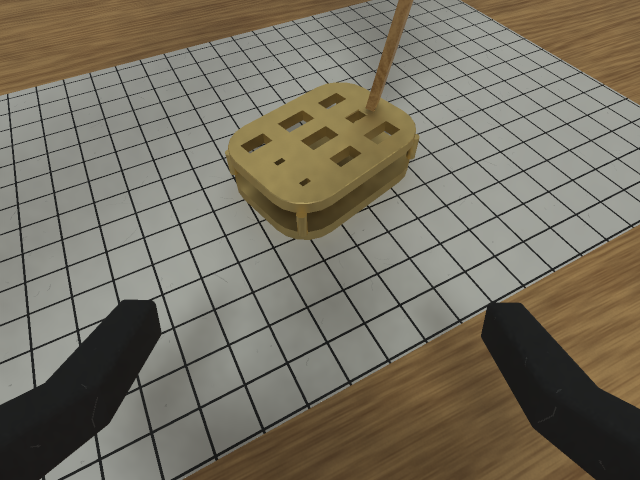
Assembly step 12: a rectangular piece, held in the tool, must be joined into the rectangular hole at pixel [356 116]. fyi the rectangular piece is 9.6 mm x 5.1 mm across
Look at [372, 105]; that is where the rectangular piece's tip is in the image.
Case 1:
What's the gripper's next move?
Tilt the rectangular piece's top 10° left and 3° farther from the camera, pivoting on its lower end. Turn it 25° clockwise, as seen from its top. Shift the rectangular piece 8 mm left and 9 mm closer to the camera. Then push it straight in.
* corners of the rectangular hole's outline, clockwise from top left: [345, 117], [358, 109], [366, 114], [353, 122]
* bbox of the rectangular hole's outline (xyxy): [345, 109, 366, 122]
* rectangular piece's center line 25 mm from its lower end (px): [385, 65]
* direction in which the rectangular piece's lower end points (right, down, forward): [-0.15, 0.53, 0.84]
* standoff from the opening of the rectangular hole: 1 mm
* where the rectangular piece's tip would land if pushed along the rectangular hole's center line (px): [372, 106]
